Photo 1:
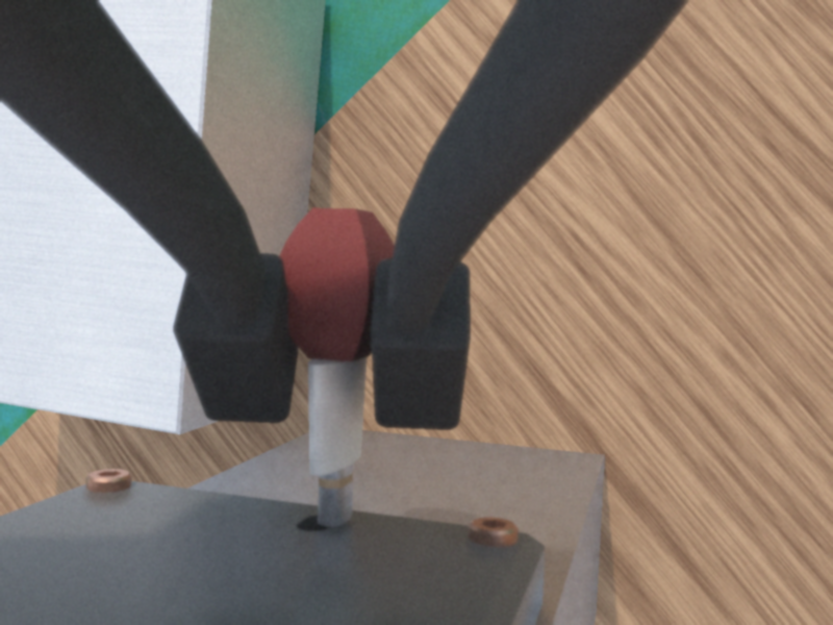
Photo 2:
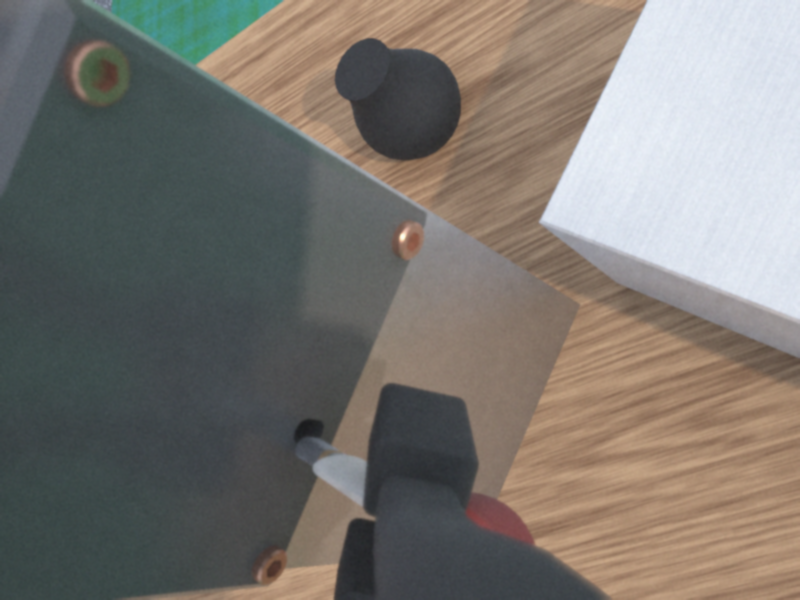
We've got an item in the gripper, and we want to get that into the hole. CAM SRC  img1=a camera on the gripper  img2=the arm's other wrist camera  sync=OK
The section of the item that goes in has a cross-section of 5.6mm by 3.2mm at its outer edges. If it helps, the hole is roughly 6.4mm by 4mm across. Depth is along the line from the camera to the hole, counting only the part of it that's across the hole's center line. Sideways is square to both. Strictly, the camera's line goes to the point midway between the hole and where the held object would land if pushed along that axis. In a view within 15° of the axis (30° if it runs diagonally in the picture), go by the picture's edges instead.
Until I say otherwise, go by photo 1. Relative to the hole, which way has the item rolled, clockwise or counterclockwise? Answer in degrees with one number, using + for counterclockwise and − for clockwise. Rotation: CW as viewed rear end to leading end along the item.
0.0
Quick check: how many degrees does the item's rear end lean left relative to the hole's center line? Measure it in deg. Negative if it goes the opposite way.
0.4
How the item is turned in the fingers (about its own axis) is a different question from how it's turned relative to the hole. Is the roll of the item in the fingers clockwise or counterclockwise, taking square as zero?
Clockwise
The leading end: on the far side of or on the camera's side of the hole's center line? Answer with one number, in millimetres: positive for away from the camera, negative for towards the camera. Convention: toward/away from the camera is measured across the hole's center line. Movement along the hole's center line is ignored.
-0.3
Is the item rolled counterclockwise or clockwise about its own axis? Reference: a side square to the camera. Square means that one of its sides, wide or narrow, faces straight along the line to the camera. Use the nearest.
Clockwise
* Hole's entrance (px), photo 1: [316, 522]
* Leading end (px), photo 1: [335, 519]
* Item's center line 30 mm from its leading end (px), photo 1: [341, 272]
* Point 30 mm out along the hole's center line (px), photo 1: [324, 276]
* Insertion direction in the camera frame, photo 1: [-0.04, 1.00, 0.06]
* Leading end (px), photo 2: [308, 447]
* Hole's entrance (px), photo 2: [309, 431]
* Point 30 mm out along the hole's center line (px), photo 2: [472, 532]
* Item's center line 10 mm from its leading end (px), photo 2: [357, 477]
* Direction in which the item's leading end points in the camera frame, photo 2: [-0.75, -0.32, 0.58]
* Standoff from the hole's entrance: 0.5 mm
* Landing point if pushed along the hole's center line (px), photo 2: [305, 445]
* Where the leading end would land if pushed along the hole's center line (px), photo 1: [334, 523]
